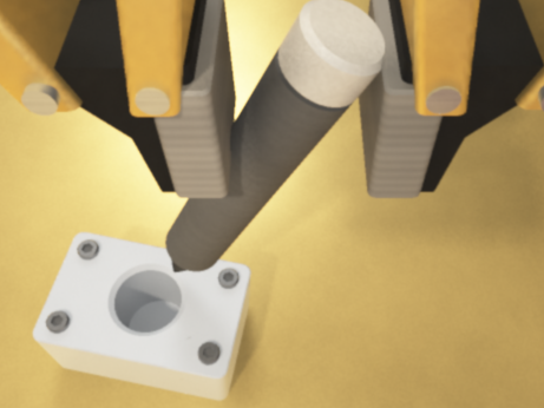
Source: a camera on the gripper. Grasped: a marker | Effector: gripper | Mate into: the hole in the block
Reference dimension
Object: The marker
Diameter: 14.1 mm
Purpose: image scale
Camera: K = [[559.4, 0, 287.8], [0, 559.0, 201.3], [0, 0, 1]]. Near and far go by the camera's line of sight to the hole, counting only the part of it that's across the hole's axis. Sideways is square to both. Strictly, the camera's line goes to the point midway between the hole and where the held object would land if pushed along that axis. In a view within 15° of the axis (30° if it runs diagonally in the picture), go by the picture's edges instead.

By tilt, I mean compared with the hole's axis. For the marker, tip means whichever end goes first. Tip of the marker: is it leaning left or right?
Left.
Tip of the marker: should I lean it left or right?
Right.
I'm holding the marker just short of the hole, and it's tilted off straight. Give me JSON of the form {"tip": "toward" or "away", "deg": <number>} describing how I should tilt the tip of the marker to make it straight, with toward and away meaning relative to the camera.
{"tip": "toward", "deg": 8}
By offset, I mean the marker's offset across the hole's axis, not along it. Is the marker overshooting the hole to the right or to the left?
right
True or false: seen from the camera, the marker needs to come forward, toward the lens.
True
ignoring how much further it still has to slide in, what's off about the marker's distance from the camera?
it's too far
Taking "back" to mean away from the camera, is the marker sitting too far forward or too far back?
too far back
